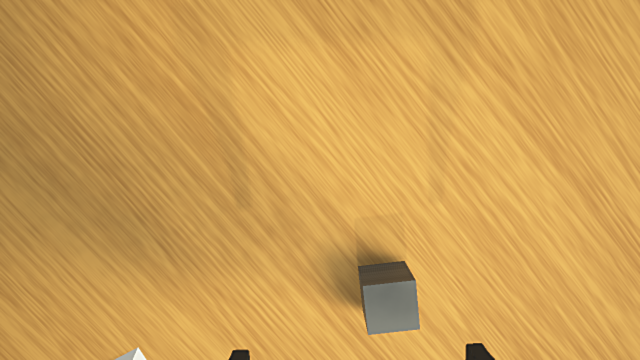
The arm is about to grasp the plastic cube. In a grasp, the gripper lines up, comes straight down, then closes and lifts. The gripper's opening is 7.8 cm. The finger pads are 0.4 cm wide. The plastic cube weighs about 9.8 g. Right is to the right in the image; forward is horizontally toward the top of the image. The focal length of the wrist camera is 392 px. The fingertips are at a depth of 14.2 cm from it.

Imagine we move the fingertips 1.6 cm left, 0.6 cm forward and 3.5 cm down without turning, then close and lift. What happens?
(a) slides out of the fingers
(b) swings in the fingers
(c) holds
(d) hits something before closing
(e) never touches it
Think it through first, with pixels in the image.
Open fingertips: [229, 298] and [402, 293]
Their height above the table: 1.0 cm
Way in: a finger hits the plastic cube at [410, 298].
Answer: d
